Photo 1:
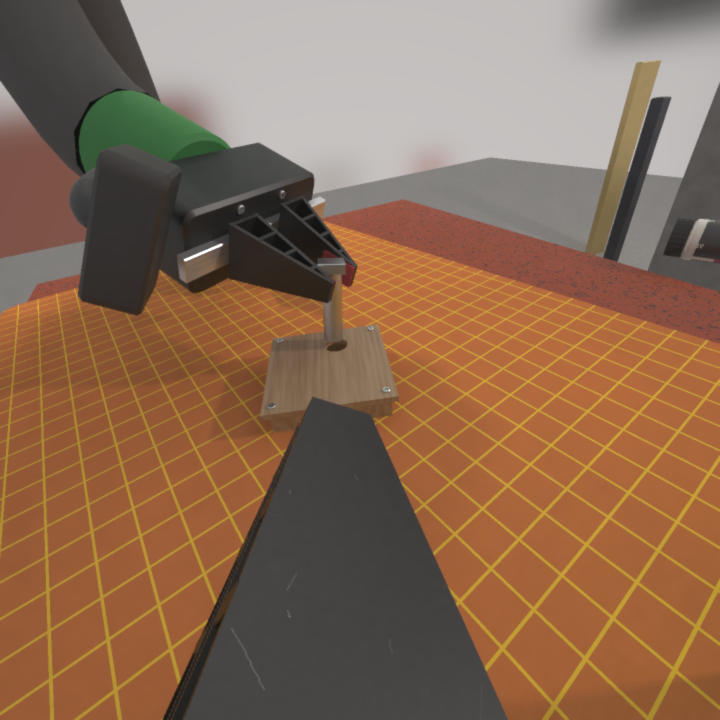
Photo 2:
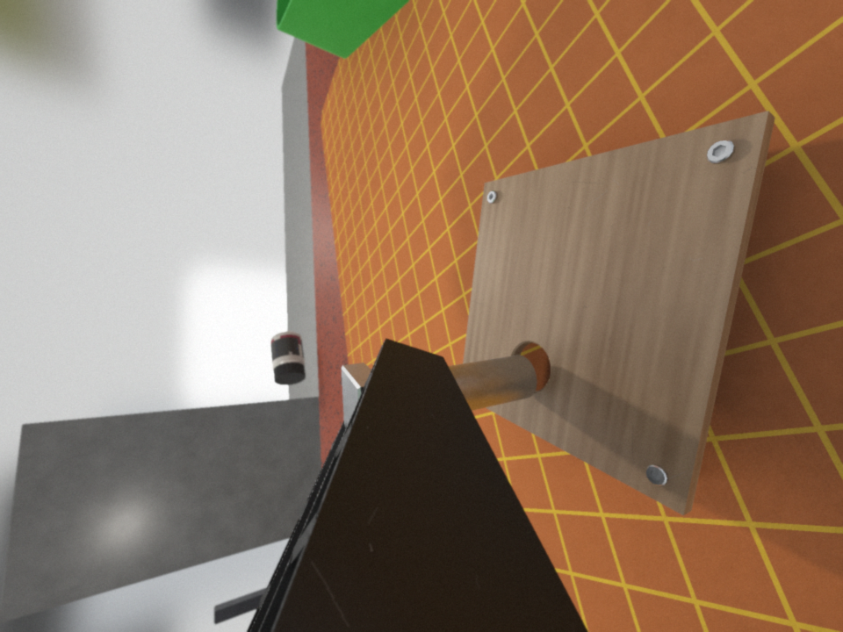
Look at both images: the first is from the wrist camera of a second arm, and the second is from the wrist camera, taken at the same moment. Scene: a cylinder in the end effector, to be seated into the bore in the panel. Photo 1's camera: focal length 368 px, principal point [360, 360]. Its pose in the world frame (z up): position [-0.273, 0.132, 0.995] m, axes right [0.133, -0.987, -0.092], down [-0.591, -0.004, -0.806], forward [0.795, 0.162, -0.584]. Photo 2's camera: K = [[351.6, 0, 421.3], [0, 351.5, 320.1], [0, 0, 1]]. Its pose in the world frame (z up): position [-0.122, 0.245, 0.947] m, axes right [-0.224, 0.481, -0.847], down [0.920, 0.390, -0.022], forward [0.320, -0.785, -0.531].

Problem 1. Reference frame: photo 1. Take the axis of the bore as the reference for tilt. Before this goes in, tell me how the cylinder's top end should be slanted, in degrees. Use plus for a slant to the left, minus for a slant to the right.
+7°
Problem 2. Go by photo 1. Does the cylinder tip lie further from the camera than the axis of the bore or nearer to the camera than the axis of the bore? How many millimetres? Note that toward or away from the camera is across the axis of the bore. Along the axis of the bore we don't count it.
Further, 2 mm
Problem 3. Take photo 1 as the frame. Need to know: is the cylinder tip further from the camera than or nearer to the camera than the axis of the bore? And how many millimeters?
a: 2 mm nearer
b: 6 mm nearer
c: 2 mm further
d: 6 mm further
c
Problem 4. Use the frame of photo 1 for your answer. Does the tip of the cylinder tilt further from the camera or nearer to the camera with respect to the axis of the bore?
Nearer
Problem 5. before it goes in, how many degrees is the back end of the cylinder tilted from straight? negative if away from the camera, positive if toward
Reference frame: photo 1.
-7°
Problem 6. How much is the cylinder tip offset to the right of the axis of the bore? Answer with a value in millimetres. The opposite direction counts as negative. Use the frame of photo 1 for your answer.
-1
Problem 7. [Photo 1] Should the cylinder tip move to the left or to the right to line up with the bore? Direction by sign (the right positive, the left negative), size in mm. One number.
+1
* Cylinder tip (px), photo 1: [333, 338]
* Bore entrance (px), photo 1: [336, 344]
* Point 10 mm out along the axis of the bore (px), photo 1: [333, 331]
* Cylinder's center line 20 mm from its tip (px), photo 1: [332, 308]
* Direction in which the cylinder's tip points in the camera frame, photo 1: [0.00, 0.88, 0.47]
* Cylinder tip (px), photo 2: [521, 376]
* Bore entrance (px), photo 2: [529, 366]
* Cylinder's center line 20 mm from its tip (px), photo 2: [460, 388]
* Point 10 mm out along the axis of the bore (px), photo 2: [503, 368]
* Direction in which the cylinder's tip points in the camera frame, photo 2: [0.91, -0.08, 0.42]
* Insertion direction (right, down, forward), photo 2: [0.85, 0.02, 0.53]
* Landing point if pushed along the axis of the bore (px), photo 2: [530, 375]
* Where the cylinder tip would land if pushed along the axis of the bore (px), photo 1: [334, 343]
